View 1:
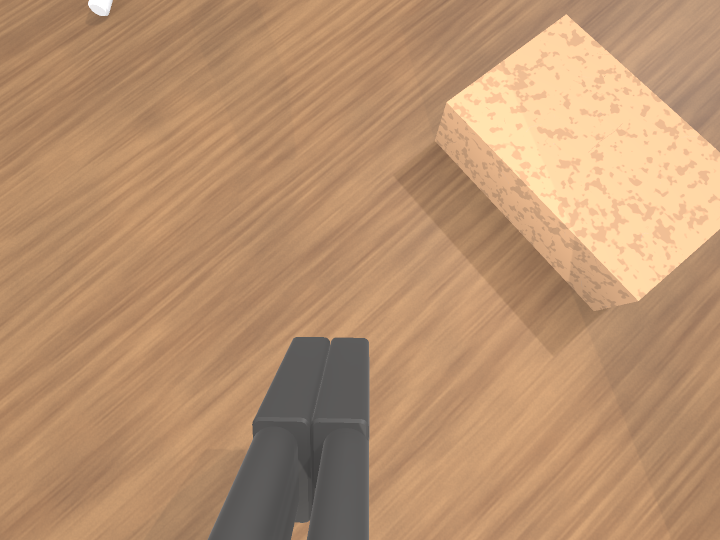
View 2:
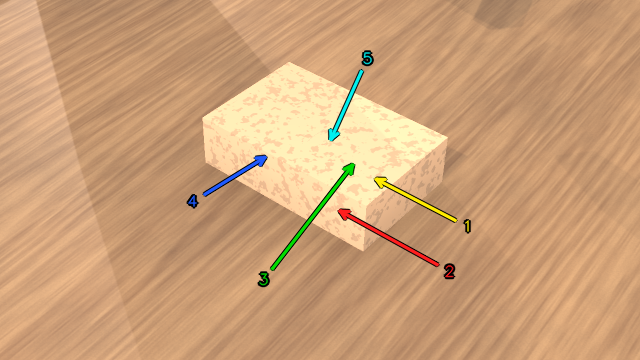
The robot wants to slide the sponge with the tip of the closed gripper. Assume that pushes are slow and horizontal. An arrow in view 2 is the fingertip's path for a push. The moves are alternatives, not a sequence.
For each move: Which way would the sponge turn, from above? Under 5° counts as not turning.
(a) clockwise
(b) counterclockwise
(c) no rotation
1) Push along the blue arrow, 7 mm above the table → a
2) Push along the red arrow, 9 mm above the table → a
